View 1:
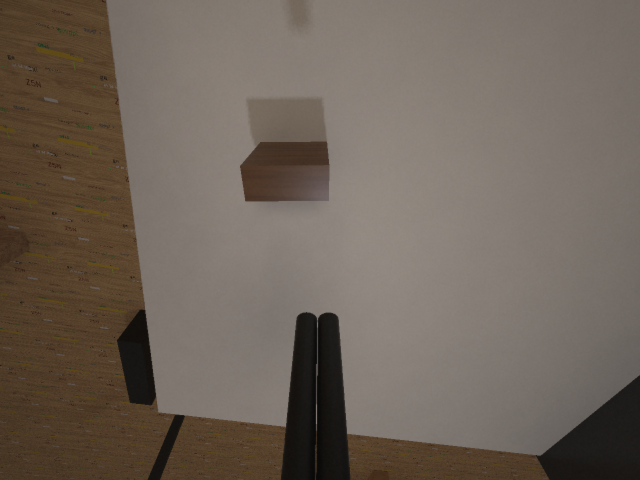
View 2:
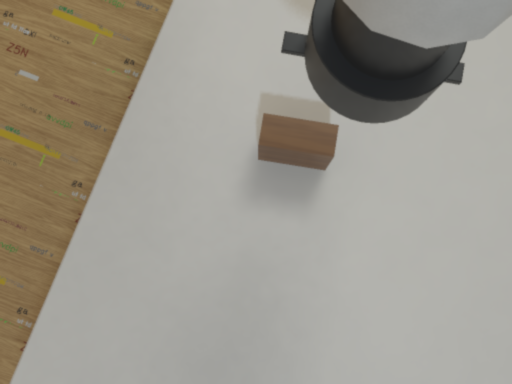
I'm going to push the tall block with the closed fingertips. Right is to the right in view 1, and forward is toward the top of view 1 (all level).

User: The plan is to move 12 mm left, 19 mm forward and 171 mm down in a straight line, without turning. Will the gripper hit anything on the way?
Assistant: Yes.
